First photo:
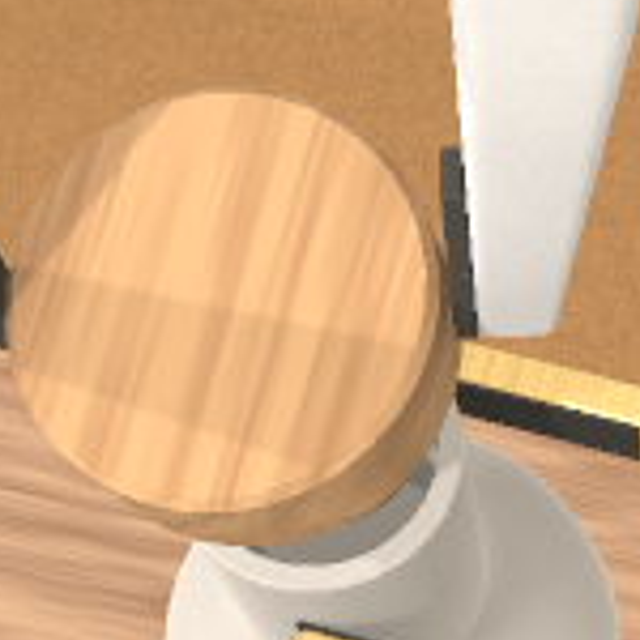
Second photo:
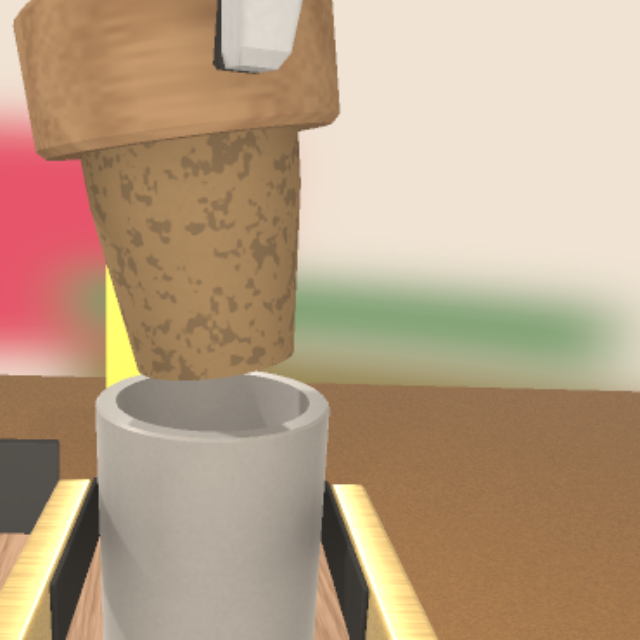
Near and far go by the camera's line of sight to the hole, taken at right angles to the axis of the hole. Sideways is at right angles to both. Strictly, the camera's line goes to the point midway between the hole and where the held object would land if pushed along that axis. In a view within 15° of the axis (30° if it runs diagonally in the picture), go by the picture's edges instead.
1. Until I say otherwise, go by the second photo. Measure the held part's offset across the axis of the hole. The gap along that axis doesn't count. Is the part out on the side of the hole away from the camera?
No
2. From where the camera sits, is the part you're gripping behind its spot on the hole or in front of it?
In front
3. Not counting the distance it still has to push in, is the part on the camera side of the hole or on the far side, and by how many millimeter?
On the camera side, 2.0 mm.
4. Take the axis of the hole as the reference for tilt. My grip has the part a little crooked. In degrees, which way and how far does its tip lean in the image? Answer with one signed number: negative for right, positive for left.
-8°
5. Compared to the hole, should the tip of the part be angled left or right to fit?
Left.
